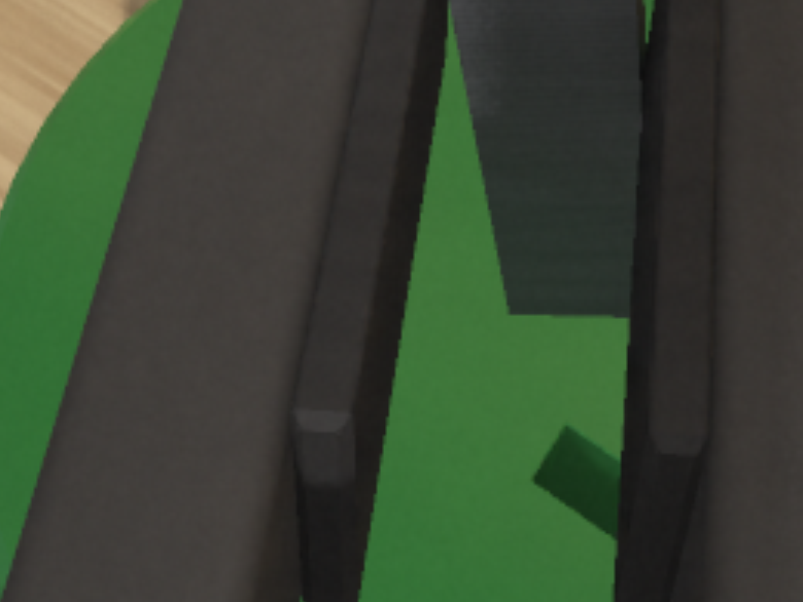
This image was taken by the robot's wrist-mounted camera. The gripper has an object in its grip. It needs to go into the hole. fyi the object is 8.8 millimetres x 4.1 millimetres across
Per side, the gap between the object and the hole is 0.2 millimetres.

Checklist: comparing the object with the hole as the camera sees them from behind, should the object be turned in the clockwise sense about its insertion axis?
Yes
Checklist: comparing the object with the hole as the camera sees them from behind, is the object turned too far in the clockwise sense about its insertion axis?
No
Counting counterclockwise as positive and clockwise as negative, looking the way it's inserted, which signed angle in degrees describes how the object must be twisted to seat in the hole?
-28.2°
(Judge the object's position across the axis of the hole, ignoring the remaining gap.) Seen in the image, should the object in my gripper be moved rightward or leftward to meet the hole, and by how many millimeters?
Rightward, 5.7 mm
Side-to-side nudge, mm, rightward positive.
5.7 mm
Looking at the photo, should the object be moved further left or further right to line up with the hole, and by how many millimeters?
Further right, 5.7 mm
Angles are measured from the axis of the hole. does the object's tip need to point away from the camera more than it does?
no
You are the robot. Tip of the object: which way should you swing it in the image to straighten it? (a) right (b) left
b
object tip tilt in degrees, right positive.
8.7
